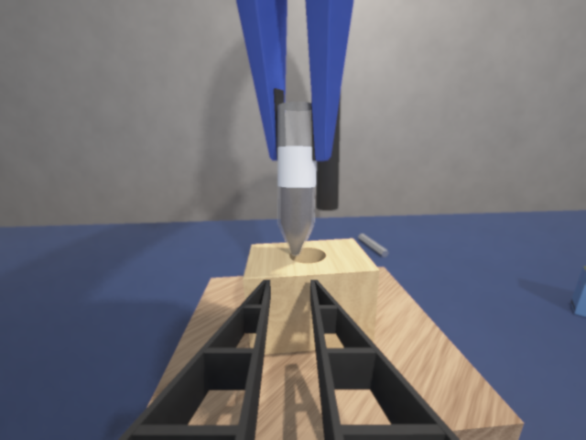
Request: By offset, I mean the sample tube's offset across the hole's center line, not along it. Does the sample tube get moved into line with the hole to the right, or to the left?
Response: right

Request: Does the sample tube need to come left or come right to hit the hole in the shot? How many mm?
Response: Right, 6.5 mm

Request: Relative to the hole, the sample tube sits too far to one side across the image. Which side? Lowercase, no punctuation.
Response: left

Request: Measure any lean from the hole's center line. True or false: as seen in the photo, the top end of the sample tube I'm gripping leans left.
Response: False

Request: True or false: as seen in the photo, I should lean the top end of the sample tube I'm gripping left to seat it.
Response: True

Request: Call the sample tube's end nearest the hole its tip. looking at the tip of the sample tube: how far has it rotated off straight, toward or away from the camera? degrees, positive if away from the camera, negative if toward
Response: -4°
